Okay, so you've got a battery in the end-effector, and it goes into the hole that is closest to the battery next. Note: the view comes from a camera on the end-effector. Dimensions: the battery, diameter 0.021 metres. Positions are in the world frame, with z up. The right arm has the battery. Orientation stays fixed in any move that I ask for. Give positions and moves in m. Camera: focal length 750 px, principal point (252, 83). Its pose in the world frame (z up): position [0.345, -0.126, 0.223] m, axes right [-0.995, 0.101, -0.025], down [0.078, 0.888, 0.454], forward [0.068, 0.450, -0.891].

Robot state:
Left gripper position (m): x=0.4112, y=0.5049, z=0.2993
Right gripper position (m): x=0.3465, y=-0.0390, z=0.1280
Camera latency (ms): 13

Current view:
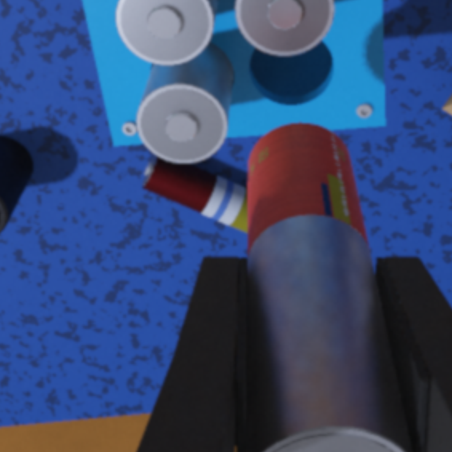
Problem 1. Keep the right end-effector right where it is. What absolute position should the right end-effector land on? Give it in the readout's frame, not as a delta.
x=0.3465, y=-0.0390, z=0.1280
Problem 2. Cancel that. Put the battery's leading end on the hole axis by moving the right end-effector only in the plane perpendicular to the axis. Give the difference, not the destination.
x=0.0006, y=-0.0009, z=0.0000
